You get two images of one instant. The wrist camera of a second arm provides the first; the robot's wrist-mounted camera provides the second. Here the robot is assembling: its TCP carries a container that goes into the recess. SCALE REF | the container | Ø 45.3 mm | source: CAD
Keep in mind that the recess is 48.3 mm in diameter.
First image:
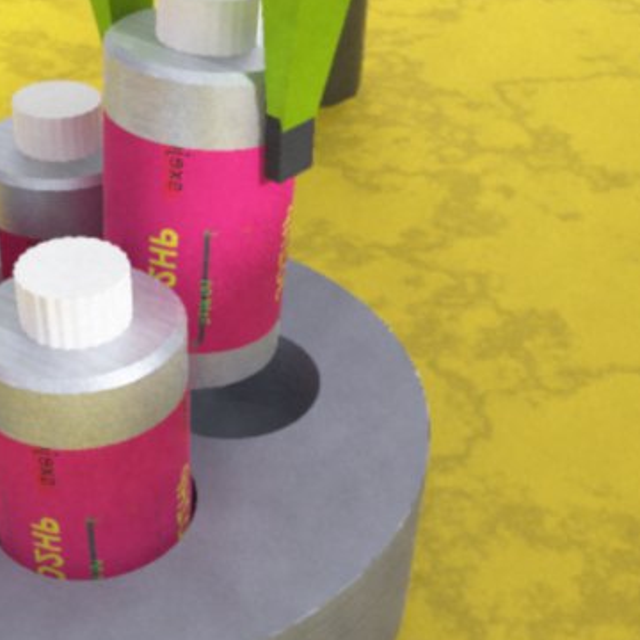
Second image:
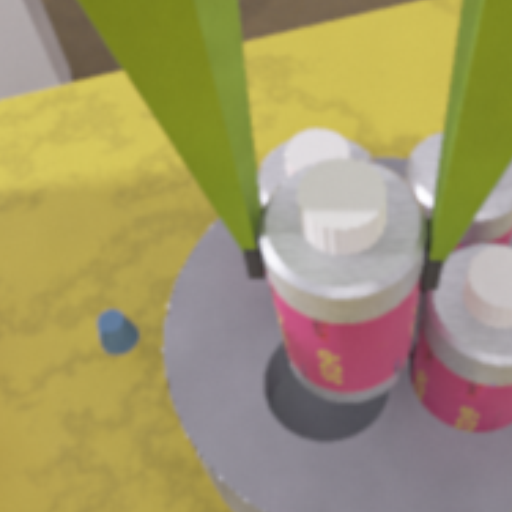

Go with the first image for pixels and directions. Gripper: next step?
Swing the container's tail end 3° to the left and 2° nearer to the camera, pivoting on its bottom. Shift the container 11 mm to the right. Then push it straight in.
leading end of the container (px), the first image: (190, 340)
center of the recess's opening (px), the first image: (231, 378)
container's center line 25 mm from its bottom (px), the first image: (195, 259)
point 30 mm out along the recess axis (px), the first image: (232, 288)
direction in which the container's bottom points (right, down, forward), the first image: [-0.11, 0.82, 0.56]
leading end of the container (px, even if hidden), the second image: (348, 344)
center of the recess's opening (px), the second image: (327, 379)
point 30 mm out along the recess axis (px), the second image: (325, 342)
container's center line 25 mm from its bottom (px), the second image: (347, 314)
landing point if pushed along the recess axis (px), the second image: (348, 361)
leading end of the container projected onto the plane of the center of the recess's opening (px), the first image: (191, 380)
